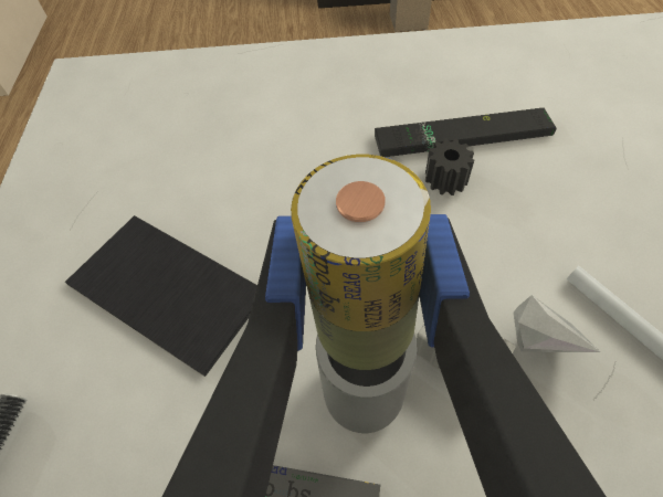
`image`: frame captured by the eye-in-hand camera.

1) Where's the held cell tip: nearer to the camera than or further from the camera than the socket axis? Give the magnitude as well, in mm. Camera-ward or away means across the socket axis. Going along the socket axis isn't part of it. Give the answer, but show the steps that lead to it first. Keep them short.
Tip at (365, 320), socket at (366, 344)
Gap along the axis ≈ 37.5 mm
Pushed straight in, it lands at (363, 366)
Its miss has a component of 22.2 px nearer to the camera
Scale that way ≈ 3.1 px/mm
Offset = 22.2 / 3.1 = 7.2 mm
Final answer: 7.2 mm nearer
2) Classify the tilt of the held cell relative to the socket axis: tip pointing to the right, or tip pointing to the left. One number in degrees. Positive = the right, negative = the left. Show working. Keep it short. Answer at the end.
Tip at (365, 320)
50 mm back along its center line: (360, 203)
If it were straight, that would be at (369, 211)
The difference has a component of 9.7 px to the left
At about 5.43 px/mm, that's 9.7 / 5.43 = 1.8 mm
Its rear end leans asin(1.8 / 50) = 2° that way, so its tip points to the right
Final answer: 2
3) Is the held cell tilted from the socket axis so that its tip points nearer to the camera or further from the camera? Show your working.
If it were straight, the held cell would be seen about 22° from end-on
It's seen about 24° from end-on
Its rear end leans 24 - 22 = 2° further from the camera, so its tip points nearer to the camera
Final answer: nearer
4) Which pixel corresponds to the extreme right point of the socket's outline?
(406, 346)
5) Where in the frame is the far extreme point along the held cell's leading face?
(367, 276)
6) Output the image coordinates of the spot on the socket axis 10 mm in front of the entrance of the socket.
(366, 332)
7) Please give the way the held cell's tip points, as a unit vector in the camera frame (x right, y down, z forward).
[0.03, 0.67, 0.74]
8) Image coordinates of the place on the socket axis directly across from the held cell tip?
(368, 294)
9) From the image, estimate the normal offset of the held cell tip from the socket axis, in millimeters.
7.2
